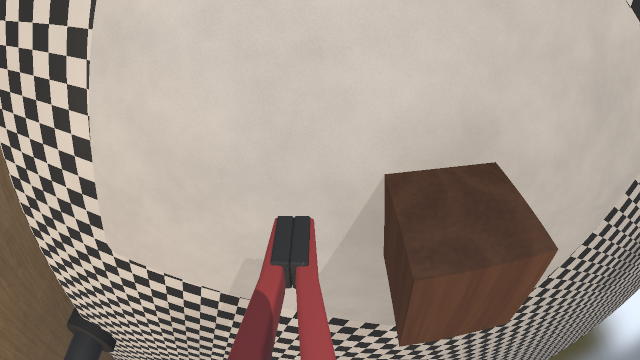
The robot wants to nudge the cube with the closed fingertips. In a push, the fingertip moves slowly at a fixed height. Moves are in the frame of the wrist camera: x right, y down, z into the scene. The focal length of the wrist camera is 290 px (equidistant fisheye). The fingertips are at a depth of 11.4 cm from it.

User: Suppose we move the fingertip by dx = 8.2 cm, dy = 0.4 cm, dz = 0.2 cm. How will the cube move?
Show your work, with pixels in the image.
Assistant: The push goes from [295, 229] to [479, 232].
In the image, it goes mostly right.
The center of mass is at [454, 254]. Projected to the push's height, it's at [457, 263].
The push's line passes above the center of mass.
Pushing right, above the center of mass, turns it clockwise.
Answer: It slides, and turns clockwise by about 40° (seen from above).
